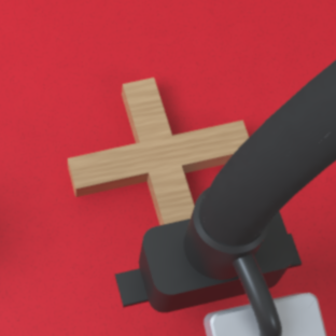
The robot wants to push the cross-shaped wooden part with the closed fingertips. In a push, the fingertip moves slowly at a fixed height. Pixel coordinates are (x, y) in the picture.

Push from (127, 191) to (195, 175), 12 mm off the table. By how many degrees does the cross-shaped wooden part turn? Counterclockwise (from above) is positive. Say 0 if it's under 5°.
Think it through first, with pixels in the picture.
In the picture, it goes mostly right.
The center of mass is at (159, 158).
The push's line passes below the center of mass.
Pushing right, below the center of mass, turns it counterclockwise.
Answer: 26
